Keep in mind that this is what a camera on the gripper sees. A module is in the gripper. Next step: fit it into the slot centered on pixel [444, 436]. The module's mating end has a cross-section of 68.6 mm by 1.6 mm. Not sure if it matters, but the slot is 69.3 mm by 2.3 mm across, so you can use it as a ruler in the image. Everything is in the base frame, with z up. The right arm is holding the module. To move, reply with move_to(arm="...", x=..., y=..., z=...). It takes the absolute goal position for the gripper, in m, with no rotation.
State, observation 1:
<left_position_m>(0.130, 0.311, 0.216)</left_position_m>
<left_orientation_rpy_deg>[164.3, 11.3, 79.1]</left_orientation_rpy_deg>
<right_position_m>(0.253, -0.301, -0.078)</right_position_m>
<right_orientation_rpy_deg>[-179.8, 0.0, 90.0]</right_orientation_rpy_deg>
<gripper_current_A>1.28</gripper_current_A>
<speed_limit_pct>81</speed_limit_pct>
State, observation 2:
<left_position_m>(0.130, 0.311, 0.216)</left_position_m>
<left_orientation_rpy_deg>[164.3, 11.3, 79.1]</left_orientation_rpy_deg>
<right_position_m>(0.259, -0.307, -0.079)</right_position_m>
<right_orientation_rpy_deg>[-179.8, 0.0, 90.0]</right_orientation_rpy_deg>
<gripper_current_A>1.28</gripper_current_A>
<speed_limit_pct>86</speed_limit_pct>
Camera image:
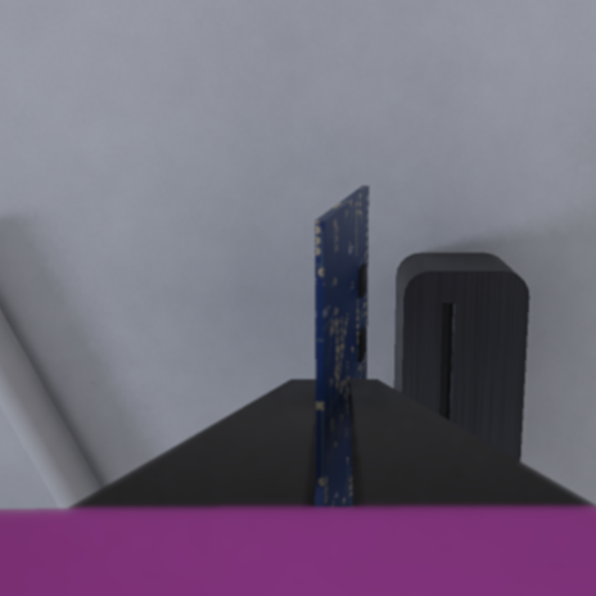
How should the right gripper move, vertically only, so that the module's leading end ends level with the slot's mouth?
move_to(arm="right", x=0.259, y=-0.307, z=-0.089)

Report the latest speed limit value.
86%

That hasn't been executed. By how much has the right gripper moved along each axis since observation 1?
(0.006, -0.006, -0.001)

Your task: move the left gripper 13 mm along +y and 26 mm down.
move_to(arm="left", x=0.130, y=0.324, z=0.190)
